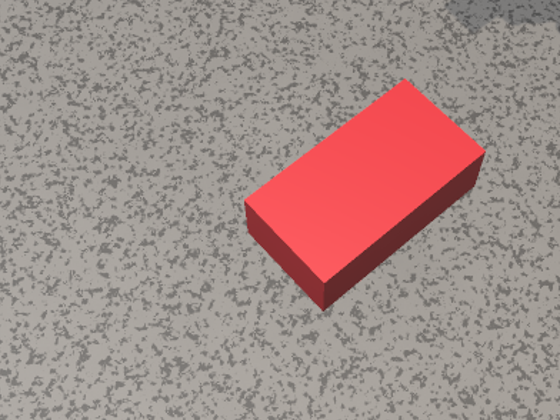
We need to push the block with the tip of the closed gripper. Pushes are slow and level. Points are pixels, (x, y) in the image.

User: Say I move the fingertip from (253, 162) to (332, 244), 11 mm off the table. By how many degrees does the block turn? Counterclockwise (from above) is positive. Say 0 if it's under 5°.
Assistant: 35
